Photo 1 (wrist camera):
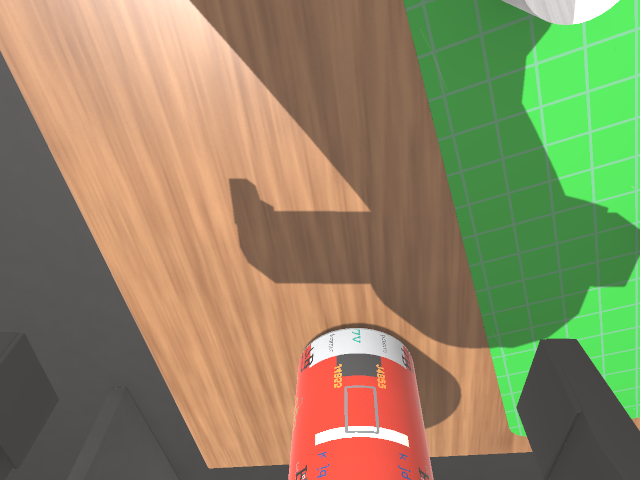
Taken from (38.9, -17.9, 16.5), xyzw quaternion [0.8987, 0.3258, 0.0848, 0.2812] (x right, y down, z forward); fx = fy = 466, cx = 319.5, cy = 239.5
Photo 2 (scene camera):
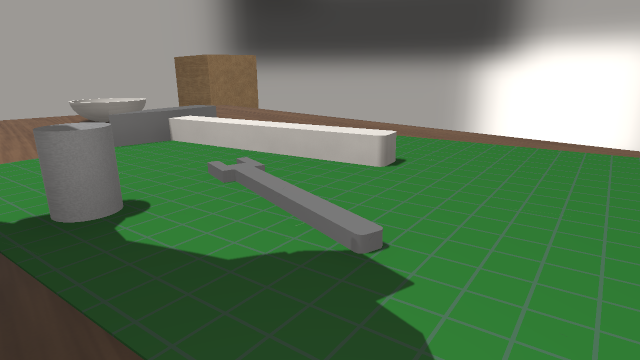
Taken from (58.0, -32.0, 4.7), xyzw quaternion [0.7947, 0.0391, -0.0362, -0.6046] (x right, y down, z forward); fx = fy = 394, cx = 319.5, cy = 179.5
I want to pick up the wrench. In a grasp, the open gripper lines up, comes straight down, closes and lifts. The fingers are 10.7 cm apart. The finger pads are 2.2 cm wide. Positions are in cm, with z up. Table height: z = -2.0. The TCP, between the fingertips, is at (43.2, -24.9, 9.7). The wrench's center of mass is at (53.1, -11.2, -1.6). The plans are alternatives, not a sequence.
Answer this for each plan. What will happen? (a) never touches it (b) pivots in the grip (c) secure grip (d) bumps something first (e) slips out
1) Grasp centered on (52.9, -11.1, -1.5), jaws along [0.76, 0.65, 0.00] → c
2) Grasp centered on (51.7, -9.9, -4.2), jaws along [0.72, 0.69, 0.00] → d
